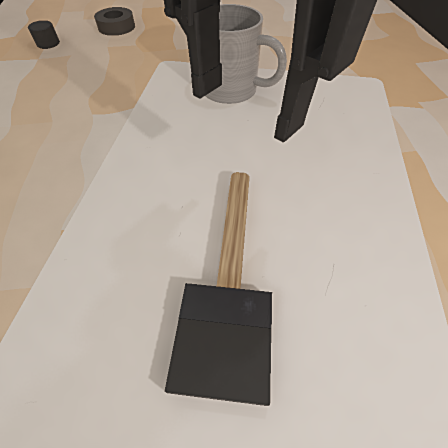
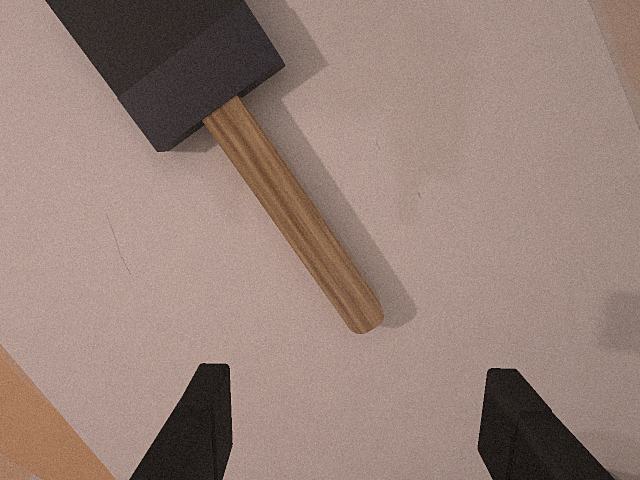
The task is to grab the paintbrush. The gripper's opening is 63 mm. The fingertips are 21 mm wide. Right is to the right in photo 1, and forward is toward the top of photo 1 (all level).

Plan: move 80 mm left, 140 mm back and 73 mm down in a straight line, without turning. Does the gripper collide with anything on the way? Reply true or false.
false
